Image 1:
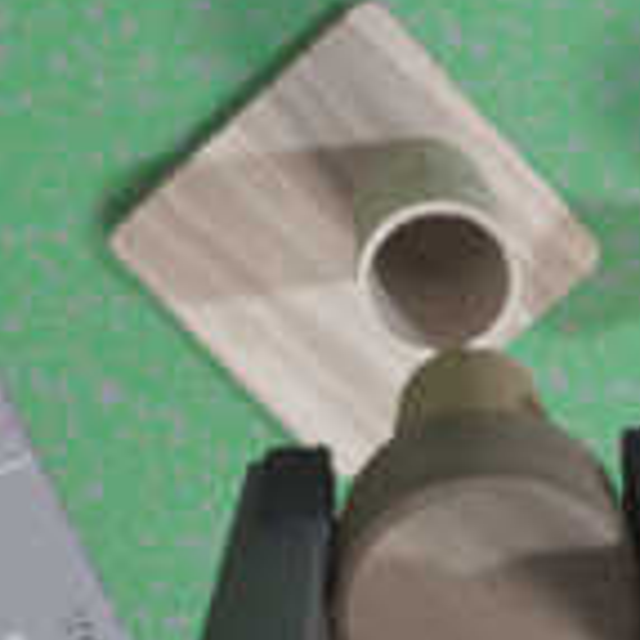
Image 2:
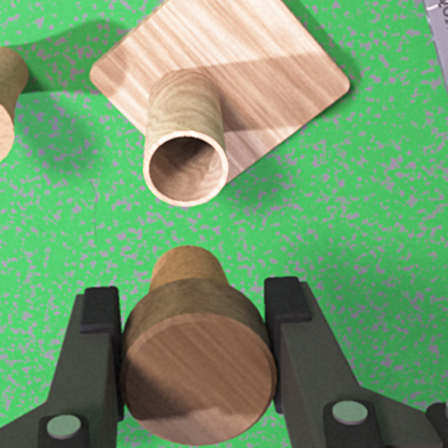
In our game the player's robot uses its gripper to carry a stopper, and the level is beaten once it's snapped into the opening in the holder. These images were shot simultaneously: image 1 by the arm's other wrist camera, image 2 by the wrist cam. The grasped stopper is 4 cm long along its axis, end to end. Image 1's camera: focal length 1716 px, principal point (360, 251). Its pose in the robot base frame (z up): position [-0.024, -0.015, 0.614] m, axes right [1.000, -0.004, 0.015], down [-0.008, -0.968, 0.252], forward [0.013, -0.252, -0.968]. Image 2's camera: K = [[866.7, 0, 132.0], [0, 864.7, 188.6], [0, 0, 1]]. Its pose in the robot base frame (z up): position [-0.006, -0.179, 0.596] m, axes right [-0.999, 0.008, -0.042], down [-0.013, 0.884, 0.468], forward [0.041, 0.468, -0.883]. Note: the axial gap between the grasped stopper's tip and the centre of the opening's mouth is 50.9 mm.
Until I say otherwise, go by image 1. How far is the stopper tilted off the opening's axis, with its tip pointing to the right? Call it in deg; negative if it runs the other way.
3.1
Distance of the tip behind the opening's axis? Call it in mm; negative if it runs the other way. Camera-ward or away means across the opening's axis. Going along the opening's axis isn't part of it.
0.0
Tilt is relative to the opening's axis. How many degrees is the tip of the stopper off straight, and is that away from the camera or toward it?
6.1°, toward the camera
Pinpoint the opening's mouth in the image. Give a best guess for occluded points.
(439, 281)
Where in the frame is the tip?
(469, 410)
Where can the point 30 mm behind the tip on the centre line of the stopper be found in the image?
(484, 560)
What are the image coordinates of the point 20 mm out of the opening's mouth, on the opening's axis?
(448, 325)
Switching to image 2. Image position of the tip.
(187, 277)
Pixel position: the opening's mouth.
(185, 169)
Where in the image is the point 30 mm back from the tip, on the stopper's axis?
(195, 354)
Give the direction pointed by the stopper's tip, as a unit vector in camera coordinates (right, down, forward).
[0.01, -0.36, 0.93]
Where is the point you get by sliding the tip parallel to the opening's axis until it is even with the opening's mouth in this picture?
(185, 169)
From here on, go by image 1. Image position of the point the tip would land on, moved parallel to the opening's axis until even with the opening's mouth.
(440, 281)
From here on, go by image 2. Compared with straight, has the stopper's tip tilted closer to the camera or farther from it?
Farther from the camera.
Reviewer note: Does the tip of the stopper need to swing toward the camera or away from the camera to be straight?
The tip needs to swing 6.6° toward the camera.
